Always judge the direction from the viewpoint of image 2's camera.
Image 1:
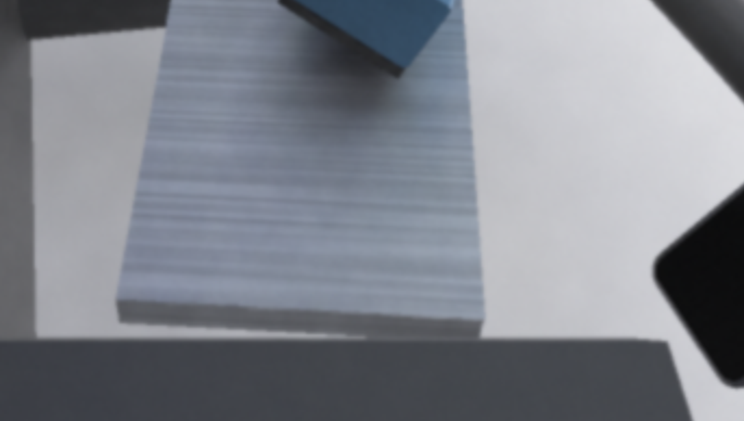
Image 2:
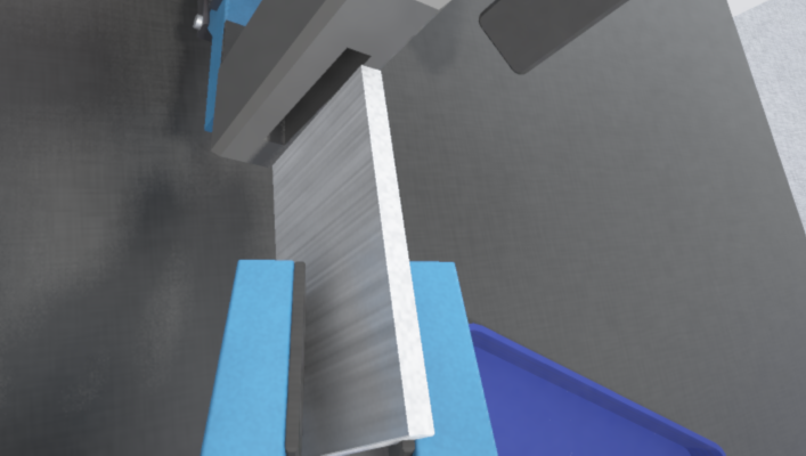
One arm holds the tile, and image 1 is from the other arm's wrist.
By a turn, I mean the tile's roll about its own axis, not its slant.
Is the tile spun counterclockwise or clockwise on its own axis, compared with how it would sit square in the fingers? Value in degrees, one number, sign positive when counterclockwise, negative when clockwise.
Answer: -28.0
